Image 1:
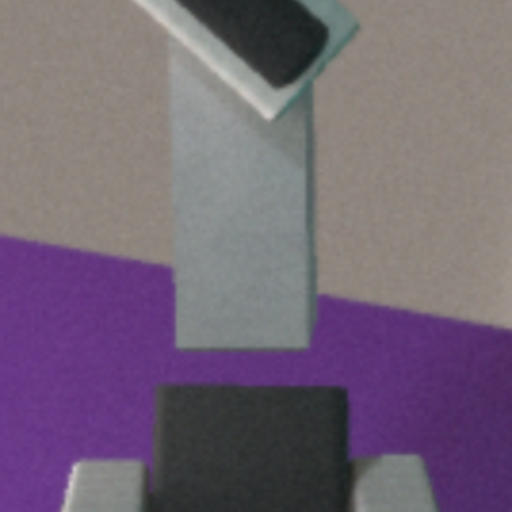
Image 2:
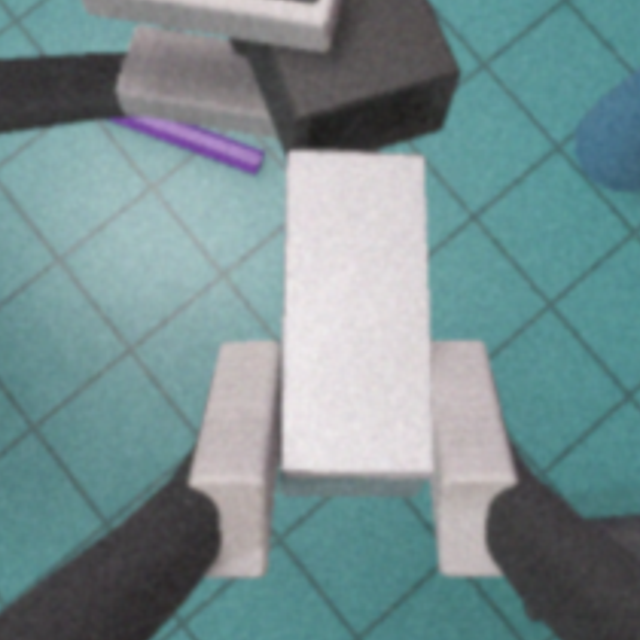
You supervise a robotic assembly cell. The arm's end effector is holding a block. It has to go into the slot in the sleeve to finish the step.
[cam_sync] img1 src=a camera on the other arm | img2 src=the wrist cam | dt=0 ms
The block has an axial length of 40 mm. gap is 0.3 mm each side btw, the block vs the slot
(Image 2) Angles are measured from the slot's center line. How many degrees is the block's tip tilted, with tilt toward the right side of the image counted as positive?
19°
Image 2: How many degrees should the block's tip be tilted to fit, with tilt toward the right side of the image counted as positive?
-19°
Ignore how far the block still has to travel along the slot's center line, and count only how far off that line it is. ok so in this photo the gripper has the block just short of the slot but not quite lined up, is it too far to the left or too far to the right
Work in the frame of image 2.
too far to the left
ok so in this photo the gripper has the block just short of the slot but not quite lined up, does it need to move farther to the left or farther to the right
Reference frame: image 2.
farther to the right
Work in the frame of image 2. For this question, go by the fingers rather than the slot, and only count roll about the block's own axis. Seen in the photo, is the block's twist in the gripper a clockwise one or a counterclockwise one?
It's a clockwise twist.
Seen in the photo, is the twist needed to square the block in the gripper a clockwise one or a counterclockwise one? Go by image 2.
It's a counterclockwise twist.
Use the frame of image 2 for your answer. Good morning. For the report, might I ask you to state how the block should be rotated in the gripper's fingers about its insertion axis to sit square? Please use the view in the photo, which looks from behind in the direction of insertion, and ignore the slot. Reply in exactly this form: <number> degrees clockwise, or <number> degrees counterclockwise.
5 degrees counterclockwise
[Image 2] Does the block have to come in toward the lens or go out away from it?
out
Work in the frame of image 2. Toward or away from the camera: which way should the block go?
Away from the camera
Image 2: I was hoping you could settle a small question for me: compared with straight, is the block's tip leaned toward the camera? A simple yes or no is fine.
No
